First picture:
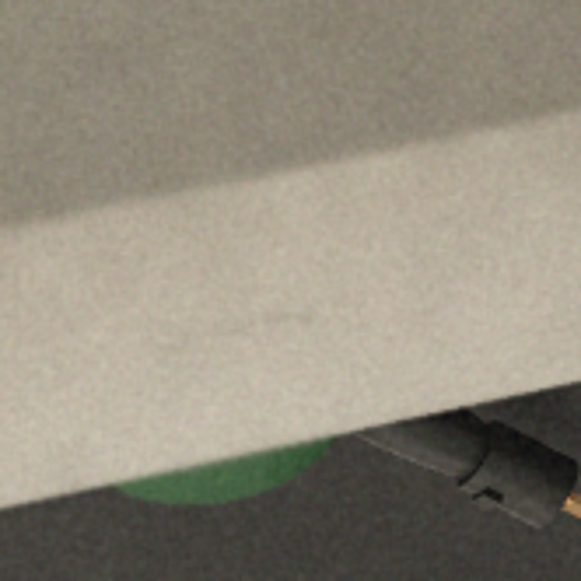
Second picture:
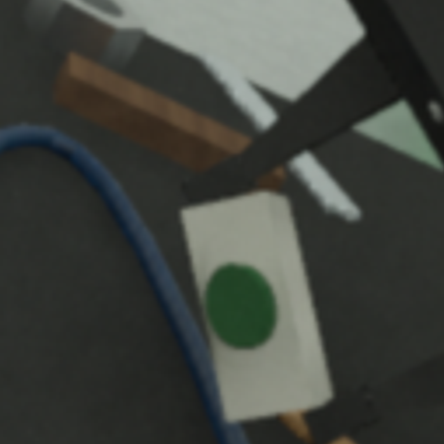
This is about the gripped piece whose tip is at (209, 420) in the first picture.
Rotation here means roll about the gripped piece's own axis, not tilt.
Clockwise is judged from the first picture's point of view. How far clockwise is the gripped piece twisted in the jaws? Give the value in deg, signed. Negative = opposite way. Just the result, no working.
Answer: -15.6

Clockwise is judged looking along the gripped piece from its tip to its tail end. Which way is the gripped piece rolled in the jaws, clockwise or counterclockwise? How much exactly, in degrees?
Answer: Clockwise, 15.6 degrees

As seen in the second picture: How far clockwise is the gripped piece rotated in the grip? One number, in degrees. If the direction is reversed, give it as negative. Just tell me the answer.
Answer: 15.6

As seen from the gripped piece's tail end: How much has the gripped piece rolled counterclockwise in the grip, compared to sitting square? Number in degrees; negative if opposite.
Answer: 15.6
